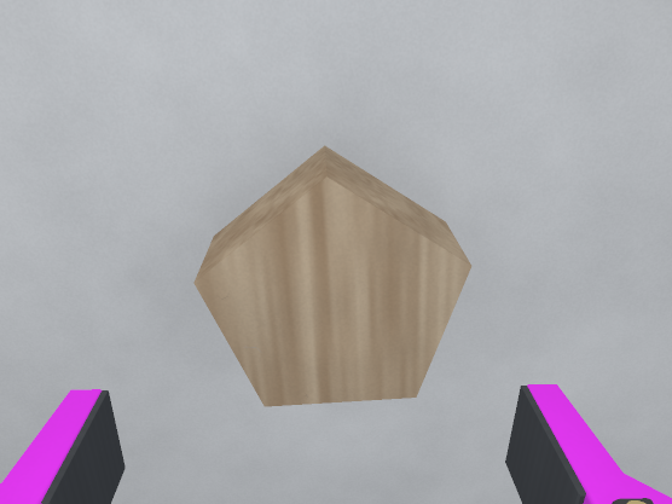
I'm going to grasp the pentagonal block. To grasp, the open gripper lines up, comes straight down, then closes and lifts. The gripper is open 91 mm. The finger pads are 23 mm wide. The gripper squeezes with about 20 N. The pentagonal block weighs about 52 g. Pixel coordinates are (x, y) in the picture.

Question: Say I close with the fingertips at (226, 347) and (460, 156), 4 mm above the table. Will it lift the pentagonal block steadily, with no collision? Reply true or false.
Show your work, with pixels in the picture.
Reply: Way in: clear.
The fingers overlap it by 24 mm from their tips.
Width at the pads: 67 mm
Once gripped, the pads press on it about 10° from head-on.
Weight: about 52 g
Center of mass: (333, 285), 2 mm horizontally from the middle of where it's gripped
The pads can hold that.
Answer: true
